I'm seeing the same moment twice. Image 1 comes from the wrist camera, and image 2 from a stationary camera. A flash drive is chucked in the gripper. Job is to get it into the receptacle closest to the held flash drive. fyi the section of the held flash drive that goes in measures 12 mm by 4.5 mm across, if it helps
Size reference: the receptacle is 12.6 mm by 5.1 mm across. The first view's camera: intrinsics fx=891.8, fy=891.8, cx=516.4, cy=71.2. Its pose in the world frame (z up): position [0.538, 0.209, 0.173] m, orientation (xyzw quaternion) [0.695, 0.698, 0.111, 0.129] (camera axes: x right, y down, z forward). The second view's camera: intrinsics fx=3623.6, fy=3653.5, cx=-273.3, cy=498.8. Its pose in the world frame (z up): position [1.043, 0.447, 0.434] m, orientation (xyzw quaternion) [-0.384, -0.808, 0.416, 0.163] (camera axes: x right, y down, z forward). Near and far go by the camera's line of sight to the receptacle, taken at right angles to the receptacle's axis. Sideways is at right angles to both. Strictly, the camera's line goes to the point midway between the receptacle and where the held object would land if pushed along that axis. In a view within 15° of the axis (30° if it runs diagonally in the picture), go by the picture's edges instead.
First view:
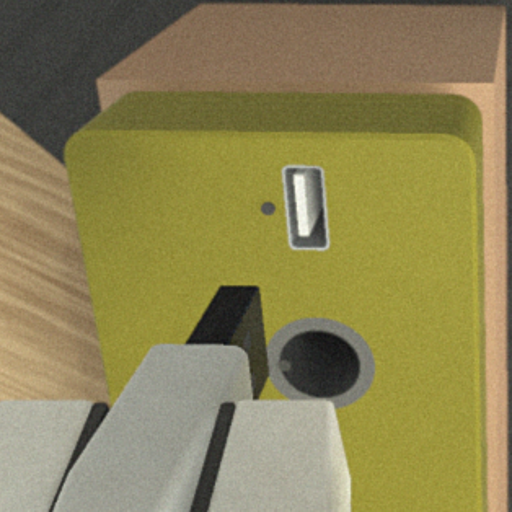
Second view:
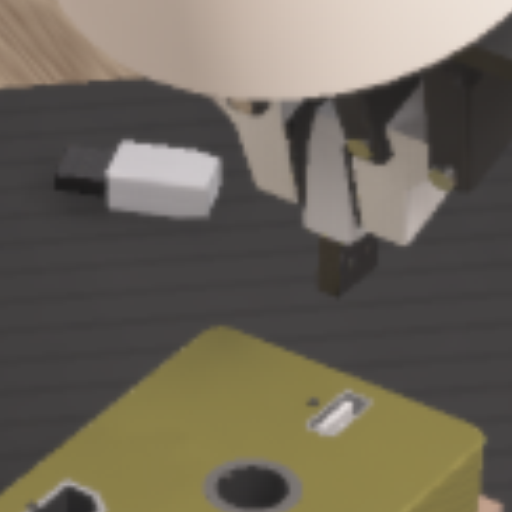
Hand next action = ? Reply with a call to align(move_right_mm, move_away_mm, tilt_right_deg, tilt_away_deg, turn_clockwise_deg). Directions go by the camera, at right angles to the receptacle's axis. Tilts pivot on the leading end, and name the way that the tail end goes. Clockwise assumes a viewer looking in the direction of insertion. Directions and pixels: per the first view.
align(-0.3, -0.1, 0, 0, 0)
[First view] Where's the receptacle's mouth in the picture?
(306, 208)
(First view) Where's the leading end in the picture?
(245, 330)
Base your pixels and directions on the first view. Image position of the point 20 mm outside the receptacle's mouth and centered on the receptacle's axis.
(264, 287)
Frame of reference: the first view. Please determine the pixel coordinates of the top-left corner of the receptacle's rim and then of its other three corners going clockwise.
(284, 167), (320, 168), (327, 247), (292, 247)
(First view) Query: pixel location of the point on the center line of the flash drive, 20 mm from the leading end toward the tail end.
(176, 464)
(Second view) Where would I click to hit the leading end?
(346, 278)
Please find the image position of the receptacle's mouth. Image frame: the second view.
(339, 414)
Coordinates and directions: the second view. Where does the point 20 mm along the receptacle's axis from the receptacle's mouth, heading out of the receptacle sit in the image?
(344, 318)
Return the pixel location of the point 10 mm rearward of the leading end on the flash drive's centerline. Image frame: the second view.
(349, 228)
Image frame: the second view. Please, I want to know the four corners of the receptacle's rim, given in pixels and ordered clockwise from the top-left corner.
(306, 426), (346, 391), (371, 401), (331, 436)
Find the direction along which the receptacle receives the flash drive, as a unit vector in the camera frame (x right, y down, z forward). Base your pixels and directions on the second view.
[0.06, 0.80, 0.60]
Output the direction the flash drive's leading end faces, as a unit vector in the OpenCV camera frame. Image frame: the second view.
[0.06, 0.80, 0.60]
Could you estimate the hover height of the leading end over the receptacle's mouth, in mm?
28 mm
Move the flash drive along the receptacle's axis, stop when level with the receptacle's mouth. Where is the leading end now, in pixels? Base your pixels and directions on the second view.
(339, 414)
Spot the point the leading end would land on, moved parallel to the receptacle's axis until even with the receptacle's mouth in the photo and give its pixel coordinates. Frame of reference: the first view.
(307, 209)
